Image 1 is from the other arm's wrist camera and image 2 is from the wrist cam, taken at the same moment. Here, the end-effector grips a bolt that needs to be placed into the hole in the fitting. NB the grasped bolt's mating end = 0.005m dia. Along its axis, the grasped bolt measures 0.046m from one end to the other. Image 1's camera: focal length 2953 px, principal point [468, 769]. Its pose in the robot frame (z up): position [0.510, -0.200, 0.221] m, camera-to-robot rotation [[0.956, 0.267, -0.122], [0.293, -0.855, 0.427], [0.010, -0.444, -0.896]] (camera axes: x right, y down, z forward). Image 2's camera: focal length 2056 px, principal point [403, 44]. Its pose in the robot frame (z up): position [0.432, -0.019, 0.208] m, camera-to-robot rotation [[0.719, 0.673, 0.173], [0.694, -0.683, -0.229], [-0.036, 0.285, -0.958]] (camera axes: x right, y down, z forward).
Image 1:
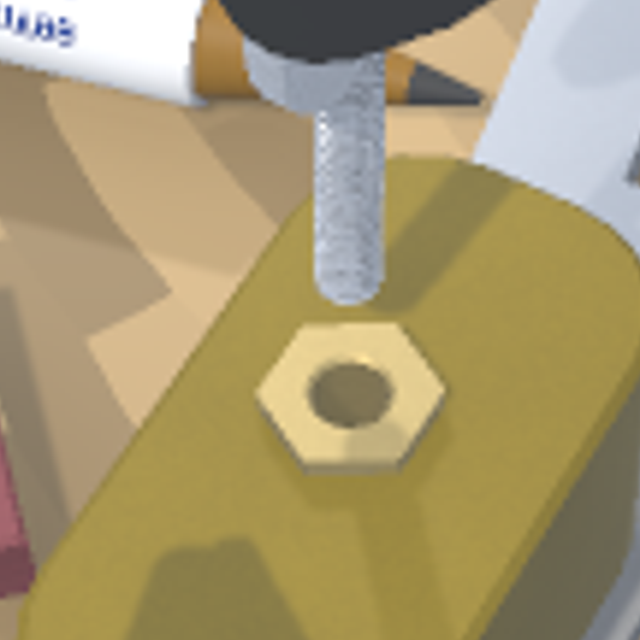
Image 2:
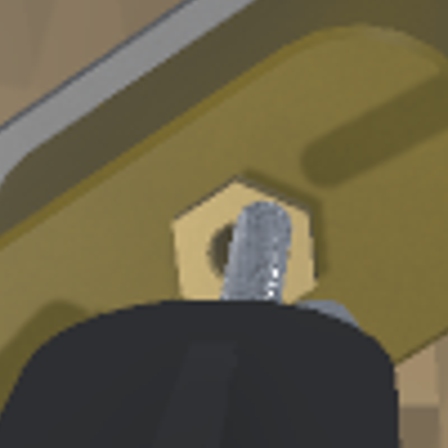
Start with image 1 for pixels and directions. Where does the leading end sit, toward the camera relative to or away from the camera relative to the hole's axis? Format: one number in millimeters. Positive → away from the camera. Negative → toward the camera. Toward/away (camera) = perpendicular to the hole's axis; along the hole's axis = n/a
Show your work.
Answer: Image 1: leading end at [347, 279], hole at [350, 391]
Image 2: leading end at [264, 225], hole at [244, 255]
Let g be the gap along the axis, d the offset away from image 1's camera, and s the offset to the right in image 1
s ≈ 0.2 mm
In image 1 it looks 8.2 mm out along the axis: 0.56 g + 0.83 d = 8.2
In image 2 it looks -2.9 mm out along the axis: 0.4 g - 0.91 d + 0.12 s = -2.9
Solving: g = 6.0 mm, d = 5.8 mm
Final answer: 5.8

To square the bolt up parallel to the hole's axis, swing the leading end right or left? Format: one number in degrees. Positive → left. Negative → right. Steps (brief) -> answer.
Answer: Leading end at [347, 279]
20 mm back along its center line: [349, 103]
If it were straight, that would be at [340, 105]
The difference has a component of 9.6 px right
At about 14.8 px/mm, that's 9.6 / 14.8 = 0.6 mm
Its tail end leans asin(0.6 / 20) = 2° that way, so its leading end points left
Final answer: -2
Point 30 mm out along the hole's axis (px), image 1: [338, 137]
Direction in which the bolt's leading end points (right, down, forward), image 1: [-0.04, 0.45, 0.89]
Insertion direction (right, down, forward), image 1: [-0.01, 0.44, 0.90]
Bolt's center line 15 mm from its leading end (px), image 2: [251, 296]
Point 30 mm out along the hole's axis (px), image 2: [201, 405]
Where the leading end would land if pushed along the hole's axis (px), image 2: [271, 200]
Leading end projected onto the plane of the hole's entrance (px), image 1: [350, 326]
